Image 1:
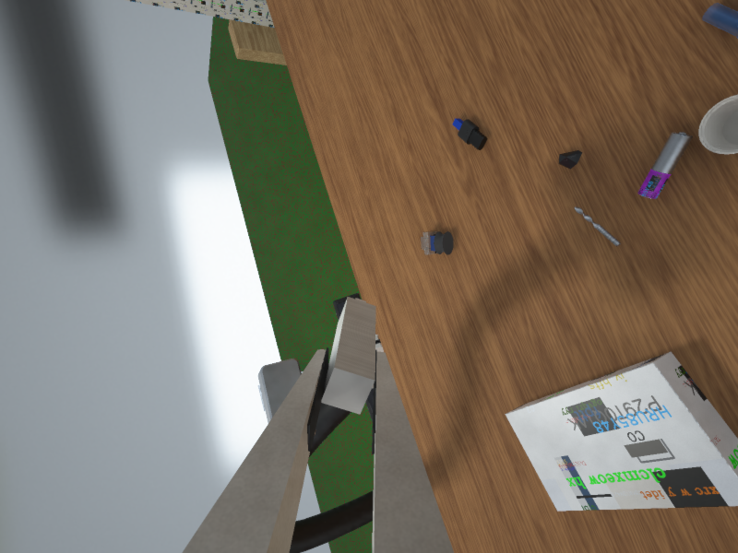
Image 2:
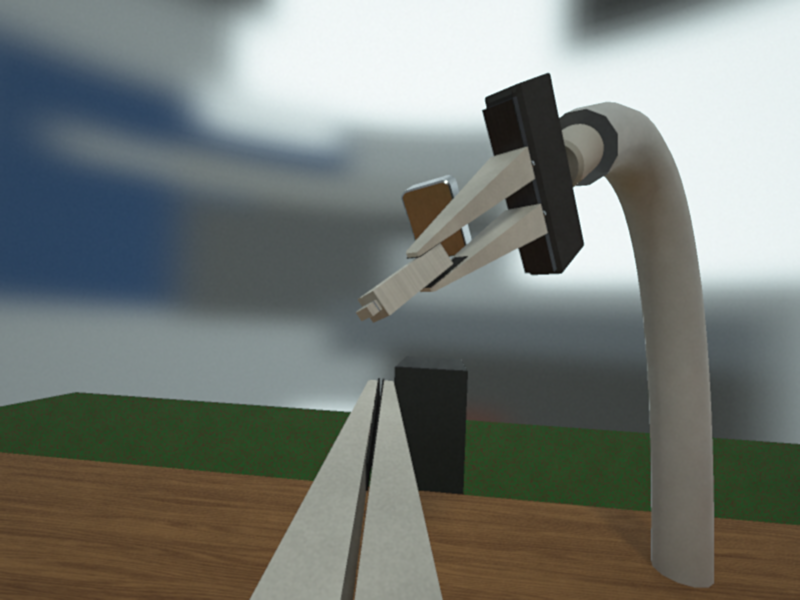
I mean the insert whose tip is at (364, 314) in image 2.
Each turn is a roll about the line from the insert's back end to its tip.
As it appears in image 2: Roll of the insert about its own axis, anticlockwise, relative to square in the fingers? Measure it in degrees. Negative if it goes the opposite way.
18.3
